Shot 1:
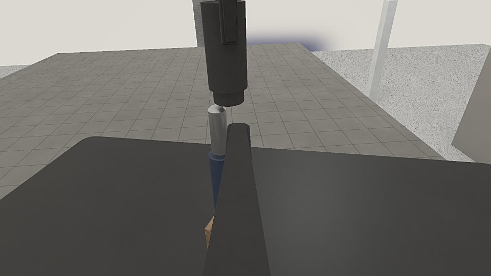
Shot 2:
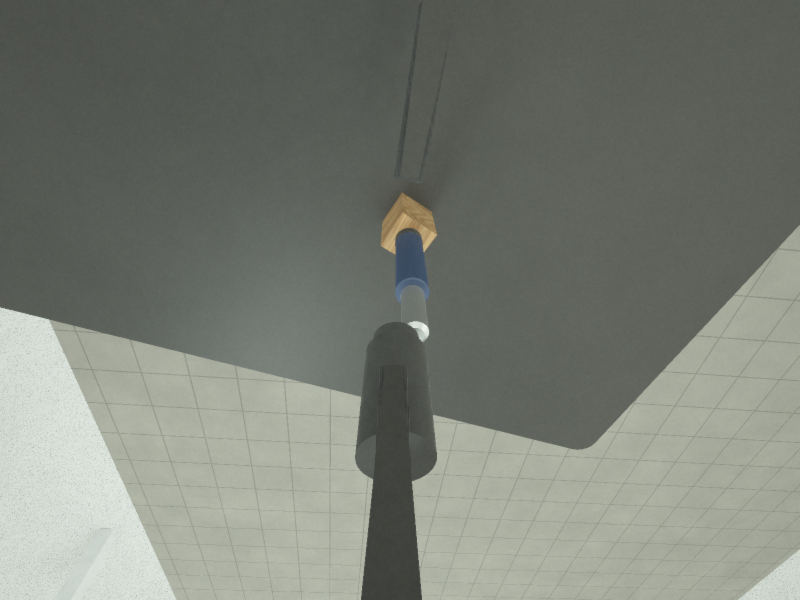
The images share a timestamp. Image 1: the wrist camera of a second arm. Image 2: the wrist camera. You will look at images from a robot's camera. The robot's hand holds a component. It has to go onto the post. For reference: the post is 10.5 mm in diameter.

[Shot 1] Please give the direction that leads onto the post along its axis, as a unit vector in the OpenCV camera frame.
[0.03, 0.87, 0.50]
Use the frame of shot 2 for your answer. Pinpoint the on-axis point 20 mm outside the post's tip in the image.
[418, 371]
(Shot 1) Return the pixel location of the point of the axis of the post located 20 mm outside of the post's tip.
[213, 71]
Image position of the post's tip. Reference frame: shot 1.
[216, 106]
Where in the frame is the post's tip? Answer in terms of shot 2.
[415, 335]
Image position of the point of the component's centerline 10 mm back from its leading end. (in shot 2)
[396, 358]
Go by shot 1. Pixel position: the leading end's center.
[229, 100]
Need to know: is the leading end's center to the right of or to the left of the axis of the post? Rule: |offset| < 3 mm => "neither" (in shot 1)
Right
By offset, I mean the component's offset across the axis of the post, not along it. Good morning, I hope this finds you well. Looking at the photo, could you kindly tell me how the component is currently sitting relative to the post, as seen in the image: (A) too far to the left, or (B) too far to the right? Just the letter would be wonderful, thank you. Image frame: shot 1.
B
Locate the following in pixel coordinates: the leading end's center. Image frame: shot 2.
[396, 340]
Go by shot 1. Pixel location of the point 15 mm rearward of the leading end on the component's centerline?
[227, 74]
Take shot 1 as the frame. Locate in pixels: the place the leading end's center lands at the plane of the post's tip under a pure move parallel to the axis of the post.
[229, 105]
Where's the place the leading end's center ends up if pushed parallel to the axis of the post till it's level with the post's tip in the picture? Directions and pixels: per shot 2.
[396, 336]
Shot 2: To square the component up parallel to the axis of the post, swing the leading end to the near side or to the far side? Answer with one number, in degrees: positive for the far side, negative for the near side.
0.0
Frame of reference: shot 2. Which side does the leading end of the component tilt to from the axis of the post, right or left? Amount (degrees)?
0.0°
